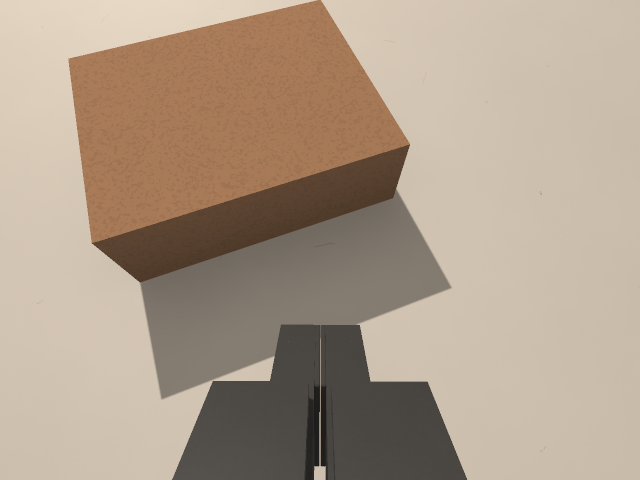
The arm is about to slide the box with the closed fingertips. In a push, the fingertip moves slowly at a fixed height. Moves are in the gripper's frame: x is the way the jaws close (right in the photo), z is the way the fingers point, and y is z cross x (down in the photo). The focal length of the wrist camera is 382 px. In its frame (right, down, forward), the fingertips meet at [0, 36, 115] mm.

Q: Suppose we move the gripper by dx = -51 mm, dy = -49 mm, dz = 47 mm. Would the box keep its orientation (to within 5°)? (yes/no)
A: no

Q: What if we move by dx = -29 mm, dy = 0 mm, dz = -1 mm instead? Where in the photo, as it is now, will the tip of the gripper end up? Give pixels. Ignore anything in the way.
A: [223, 361]

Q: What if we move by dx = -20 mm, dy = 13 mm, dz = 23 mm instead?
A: [266, 352]
